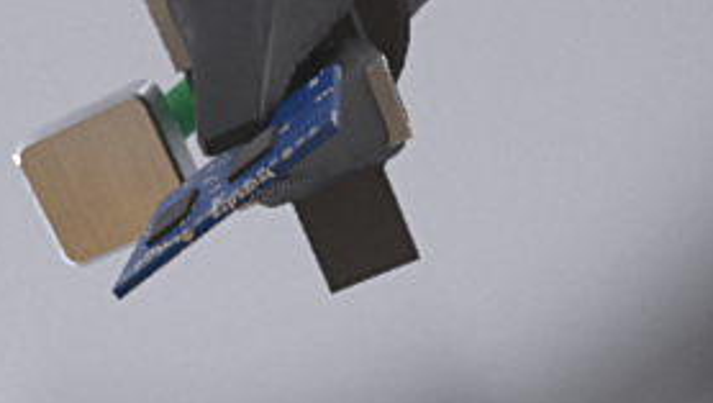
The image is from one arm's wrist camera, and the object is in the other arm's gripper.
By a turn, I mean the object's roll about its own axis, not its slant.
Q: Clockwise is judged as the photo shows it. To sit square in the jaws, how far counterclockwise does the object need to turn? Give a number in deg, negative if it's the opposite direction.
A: -14.4

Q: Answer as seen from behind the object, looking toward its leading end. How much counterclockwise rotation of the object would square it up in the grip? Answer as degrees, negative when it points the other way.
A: +14.4

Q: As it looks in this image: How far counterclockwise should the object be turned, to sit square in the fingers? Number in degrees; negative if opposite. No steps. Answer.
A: -14.4
